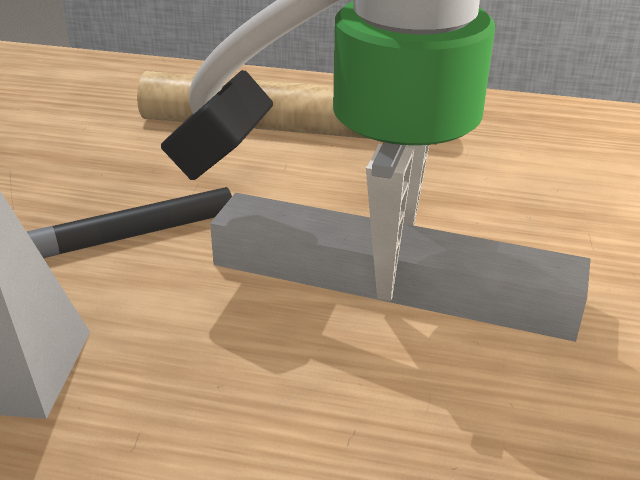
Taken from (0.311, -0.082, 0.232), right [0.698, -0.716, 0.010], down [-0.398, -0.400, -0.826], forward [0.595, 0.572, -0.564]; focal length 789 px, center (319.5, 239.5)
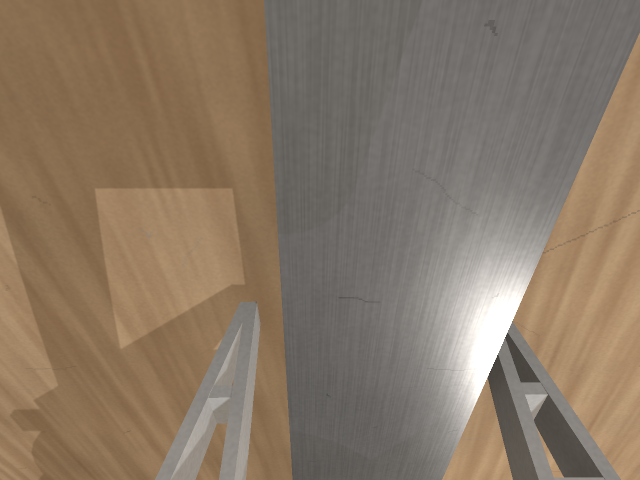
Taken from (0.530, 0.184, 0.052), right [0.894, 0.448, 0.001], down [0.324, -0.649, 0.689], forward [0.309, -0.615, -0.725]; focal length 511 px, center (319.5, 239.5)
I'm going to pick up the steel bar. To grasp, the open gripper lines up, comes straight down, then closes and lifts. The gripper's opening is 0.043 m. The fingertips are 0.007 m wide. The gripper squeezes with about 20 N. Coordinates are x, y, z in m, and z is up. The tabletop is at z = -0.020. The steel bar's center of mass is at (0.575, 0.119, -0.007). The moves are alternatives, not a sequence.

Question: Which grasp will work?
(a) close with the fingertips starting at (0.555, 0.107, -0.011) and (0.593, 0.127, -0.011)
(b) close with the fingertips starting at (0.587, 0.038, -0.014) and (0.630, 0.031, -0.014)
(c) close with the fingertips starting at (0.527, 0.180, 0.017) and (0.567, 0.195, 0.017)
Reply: (a)

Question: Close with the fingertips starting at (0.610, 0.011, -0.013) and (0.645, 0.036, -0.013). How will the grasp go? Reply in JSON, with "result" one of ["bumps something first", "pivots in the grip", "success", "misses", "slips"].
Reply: {"result": "misses"}

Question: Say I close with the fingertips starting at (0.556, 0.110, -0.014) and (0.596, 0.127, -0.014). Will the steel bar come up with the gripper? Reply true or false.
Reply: true
